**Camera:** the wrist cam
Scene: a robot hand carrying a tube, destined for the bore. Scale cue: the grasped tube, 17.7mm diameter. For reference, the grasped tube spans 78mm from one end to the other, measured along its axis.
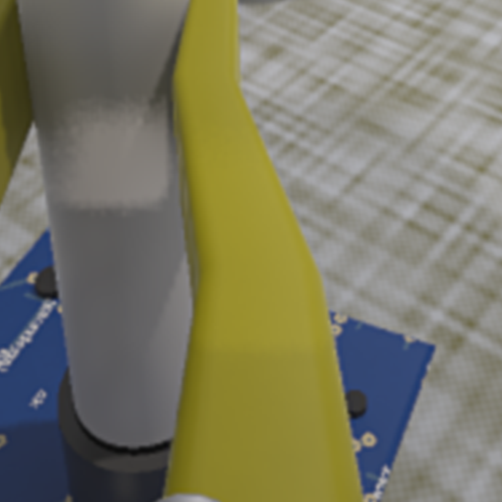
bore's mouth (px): (147, 387)
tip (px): (145, 380)
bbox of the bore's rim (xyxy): [73, 326, 220, 455]
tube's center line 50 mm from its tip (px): (112, 51)
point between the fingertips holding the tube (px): (123, 17)
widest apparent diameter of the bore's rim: 152 px
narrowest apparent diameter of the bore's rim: 123 px
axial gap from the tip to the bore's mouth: 1.1 mm
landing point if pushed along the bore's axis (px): (146, 386)
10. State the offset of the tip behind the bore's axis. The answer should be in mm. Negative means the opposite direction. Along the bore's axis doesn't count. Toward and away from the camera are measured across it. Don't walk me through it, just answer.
0.2
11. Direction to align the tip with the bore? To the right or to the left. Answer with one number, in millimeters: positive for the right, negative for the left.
0.1
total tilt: 0 degrees
